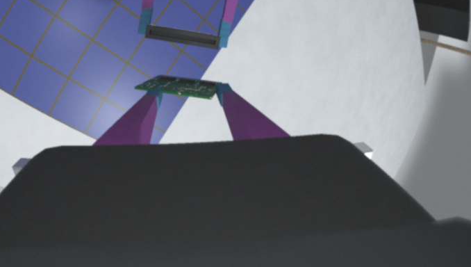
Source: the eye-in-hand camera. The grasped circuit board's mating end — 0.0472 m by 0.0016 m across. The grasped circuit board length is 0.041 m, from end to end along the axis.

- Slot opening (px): [182, 36]
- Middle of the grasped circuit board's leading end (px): [190, 79]
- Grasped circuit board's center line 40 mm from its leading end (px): [171, 92]
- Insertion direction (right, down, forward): [-0.07, -0.32, 0.94]
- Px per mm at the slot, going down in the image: 1.3
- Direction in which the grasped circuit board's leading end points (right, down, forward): [0.21, -0.29, 0.93]

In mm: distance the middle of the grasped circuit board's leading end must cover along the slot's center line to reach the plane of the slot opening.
Unclear when looking along the axis: probably 0 to 18 mm. A side view would settle it.
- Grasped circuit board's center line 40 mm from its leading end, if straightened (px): [191, 94]
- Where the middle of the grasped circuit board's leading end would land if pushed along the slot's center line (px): [189, 76]

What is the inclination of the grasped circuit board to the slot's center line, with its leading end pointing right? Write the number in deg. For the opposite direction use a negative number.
16

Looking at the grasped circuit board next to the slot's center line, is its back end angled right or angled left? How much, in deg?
Left, 16 degrees

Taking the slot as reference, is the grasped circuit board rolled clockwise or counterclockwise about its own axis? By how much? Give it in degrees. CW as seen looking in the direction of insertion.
Counterclockwise, 6 degrees

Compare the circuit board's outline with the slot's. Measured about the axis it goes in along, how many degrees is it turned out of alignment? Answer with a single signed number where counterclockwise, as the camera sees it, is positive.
+6 degrees

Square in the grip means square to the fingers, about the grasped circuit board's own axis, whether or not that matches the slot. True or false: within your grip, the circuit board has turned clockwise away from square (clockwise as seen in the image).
True

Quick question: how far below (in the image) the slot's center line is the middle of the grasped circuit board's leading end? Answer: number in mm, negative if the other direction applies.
30.2

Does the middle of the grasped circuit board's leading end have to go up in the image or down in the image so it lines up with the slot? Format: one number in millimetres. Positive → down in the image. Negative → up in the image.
-30.2
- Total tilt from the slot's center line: 16 degrees
